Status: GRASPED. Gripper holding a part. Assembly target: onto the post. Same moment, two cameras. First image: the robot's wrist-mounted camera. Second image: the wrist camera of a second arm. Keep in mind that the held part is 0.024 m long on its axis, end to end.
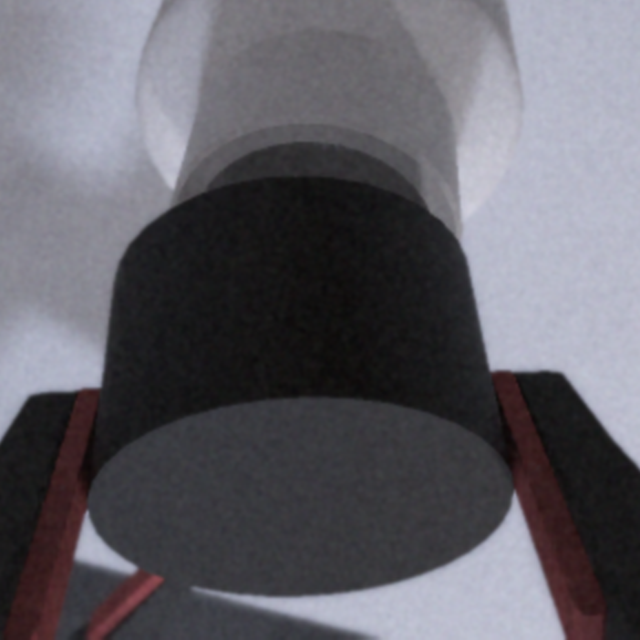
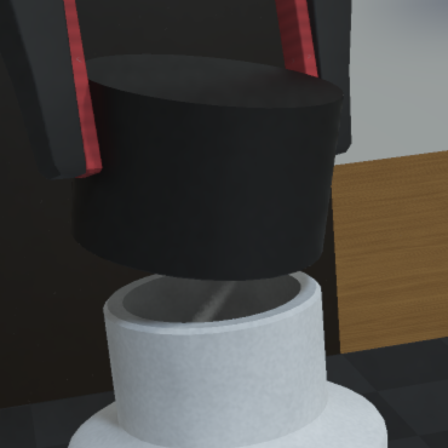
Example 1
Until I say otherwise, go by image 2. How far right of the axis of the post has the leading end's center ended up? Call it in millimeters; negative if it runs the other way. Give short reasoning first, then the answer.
Leading end at (197, 237), post at (211, 293)
Gap along the axis ≈ 9.4 mm
Pushed straight on, it lands at (202, 295)
Its miss has a component of 8.9 px left
Scale that way ≈ 6.32 px/mm
Offset = 8.9 / 6.32 = 1.4 mm
Final answer: -1.4
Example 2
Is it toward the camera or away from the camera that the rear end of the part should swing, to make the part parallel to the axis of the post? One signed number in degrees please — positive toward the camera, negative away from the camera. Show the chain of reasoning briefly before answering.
If it were straight, the part would be seen about 76° from end-on
It's seen about 72° from end-on
Its rear end leans 76 - 72 = 4° toward the camera, so its leading end points away from the camera
Final answer: -4
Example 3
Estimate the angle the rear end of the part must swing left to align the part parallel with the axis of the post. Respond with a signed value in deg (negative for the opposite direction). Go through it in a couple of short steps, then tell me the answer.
Leading end at (197, 237)
20 mm back along its center line: (208, 108)
If it were straight, that would be at (184, 107)
The difference has a component of 24.1 px right
At about 6.75 px/mm, that's 24.1 / 6.75 = 3.6 mm
Its rear end leans asin(3.6 / 20) = 10° that way, so its leading end points left
Final answer: +10
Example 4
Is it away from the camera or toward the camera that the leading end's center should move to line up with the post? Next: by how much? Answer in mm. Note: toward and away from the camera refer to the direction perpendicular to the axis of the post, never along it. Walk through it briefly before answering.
Image 2: leading end at (197, 237), post at (211, 293)
Image 1: leading end at (292, 295), post at (313, 239)
Let g be the gap along the axis, d the offset away from image 2's camera, and s the offset to the right in image 2
s ≈ -1.4 mm
In image 2 it looks 8.8 mm out along the axis: 0.95 g + 0.3 d = 8.8
In image 1 it looks 6.4 mm out along the axis: 0.67 g - 0.66 d + 0.35 s = 6.4
Solving: g = 9.5 mm, d = -0.8 mm
Final answer: 0.8 mm away
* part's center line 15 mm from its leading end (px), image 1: (297, 419)
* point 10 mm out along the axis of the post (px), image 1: (307, 300)
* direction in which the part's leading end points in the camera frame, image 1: [-0.03, -0.68, 0.73]
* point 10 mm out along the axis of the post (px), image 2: (205, 231)
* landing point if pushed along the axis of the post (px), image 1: (299, 238)
